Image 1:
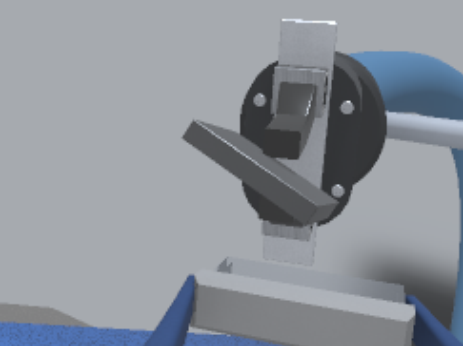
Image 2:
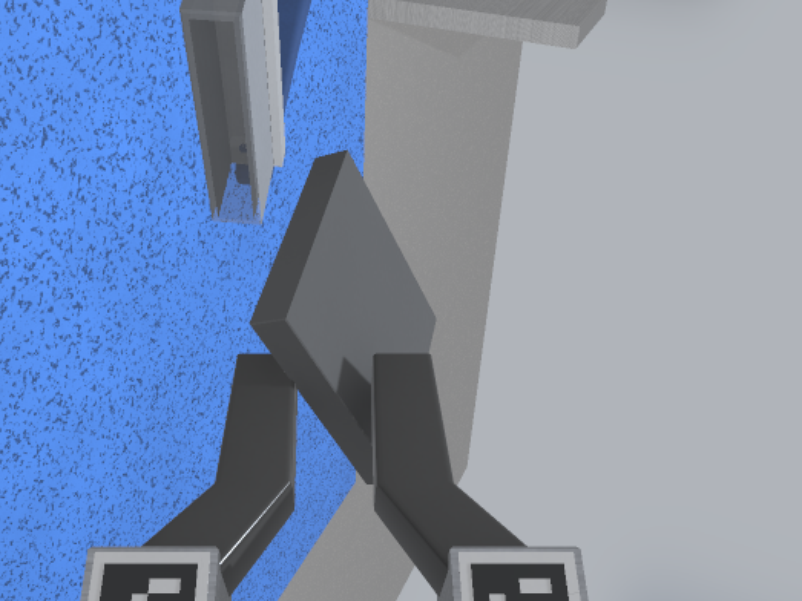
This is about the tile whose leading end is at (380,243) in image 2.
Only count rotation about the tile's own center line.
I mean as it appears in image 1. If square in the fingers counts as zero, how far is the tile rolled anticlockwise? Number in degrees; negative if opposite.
-26.1
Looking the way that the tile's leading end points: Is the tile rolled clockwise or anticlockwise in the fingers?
anticlockwise
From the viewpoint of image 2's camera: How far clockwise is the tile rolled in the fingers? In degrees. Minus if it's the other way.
-26.1
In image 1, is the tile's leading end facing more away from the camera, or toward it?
toward
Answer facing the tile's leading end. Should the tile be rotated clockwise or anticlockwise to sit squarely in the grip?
anticlockwise
